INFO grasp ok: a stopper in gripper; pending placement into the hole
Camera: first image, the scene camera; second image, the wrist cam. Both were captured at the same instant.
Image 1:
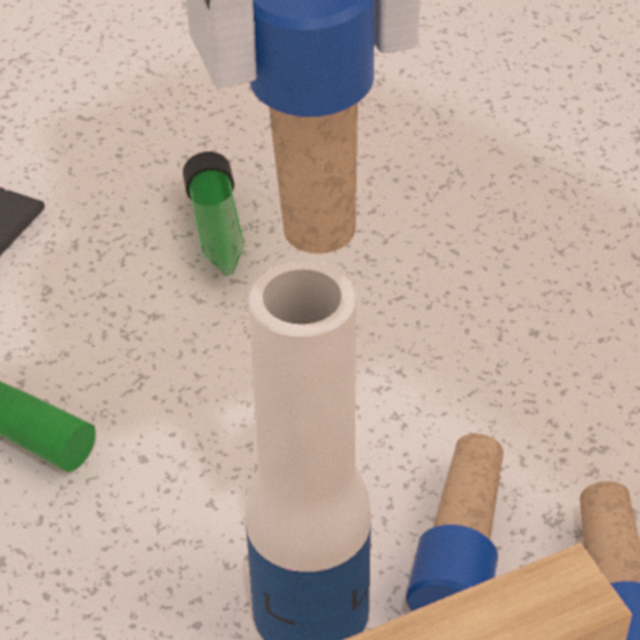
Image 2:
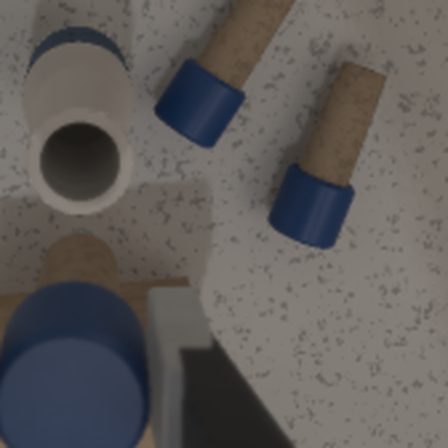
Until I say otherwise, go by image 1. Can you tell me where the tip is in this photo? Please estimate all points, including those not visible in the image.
(319, 228)
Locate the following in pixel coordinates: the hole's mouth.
(302, 296)
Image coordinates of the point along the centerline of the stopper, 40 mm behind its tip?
(309, 24)
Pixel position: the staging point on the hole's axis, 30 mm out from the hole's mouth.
(298, 166)
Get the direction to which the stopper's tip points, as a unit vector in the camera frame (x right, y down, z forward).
[0.01, 0.68, 0.73]
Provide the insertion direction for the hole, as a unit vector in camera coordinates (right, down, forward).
[-0.01, 0.70, 0.71]
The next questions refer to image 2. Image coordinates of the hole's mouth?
(80, 162)
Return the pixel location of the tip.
(80, 269)
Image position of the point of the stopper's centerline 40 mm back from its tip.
(71, 381)
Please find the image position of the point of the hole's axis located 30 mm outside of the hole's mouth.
(81, 207)
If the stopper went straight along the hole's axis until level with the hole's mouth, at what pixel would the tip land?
(79, 222)
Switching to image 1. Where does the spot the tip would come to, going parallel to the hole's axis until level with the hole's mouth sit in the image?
(321, 338)
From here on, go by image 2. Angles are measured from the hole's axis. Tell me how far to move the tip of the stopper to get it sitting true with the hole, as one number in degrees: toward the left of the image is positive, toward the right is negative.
2°
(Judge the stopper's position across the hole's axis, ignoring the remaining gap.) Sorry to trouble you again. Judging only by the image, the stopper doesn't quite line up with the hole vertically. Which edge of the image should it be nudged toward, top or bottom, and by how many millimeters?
Top, 11.0 mm
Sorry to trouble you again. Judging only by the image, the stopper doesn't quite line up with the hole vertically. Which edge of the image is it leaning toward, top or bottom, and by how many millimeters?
Bottom, 11.0 mm
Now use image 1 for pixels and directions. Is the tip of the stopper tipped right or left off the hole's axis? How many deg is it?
right, 1°
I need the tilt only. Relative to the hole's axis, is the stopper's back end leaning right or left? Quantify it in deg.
left, 1°
